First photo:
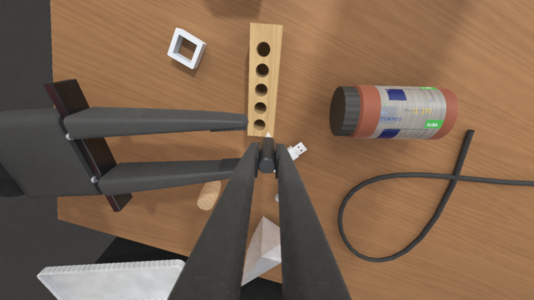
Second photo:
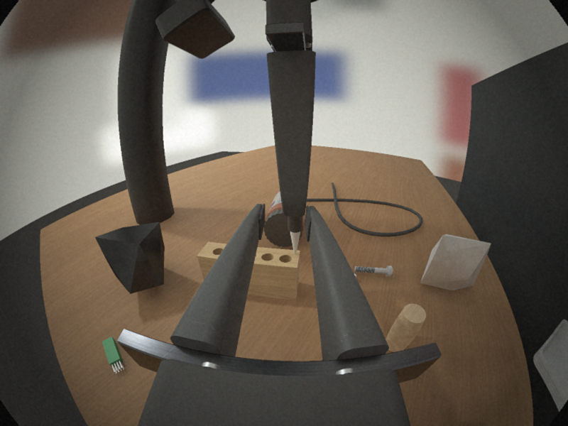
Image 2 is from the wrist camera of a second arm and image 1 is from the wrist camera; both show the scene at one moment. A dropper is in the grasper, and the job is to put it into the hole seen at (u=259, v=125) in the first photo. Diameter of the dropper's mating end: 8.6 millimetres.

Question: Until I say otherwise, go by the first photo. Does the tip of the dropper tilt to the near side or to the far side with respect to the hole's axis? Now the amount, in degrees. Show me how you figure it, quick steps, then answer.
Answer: If it were straight, the dropper would be seen about 21° from end-on
It's seen about 20° from end-on
Its back end leans 21 - 20 = 1° to the near side, so its tip points to the far side
Answer: 1° to the far side
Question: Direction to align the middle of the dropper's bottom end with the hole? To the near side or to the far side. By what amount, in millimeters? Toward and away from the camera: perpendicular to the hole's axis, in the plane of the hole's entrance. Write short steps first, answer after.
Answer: The first photo: tip at (268, 133), hole at (259, 125)
The second photo: tip at (295, 253), hole at (285, 258)
Let g be the gap along the axis, d the offset away from the first photo's camera, and s the offset to the right in the first photo
s ≈ 8.4 mm
In the first photo it looks 5.9 mm out along the axis: 0.32 g + 0.94 d - 0.07 s = 5.9
In the second photo it looks 4.4 mm out along the axis: 0.79 g - 0.11 d + 0.6 s = 4.4
Solving: g = 0.1 mm, d = 6.9 mm
Answer: 6.9 mm to the near side
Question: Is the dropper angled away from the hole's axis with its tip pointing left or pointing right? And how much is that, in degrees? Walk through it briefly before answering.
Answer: Tip at (268, 133)
50 mm back along its center line: (267, 158)
If it were straight, that would be at (267, 159)
The difference has a component of 0.2 px left
At about 1.48 px/mm, that's 0.2 / 1.48 = 0.1 mm
Its back end leans asin(0.1 / 50) = 0° that way
Answer: 0°
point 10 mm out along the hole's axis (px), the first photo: (258, 128)
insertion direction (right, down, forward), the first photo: [0.02, -0.43, 0.90]
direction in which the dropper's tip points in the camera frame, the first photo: [0.02, -0.42, 0.91]
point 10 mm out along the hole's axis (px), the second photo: (285, 248)
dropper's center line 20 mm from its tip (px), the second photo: (295, 233)
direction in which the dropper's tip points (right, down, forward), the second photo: [0.02, 0.91, 0.42]
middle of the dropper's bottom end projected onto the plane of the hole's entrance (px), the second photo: (295, 253)
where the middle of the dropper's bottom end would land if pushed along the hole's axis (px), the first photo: (268, 133)
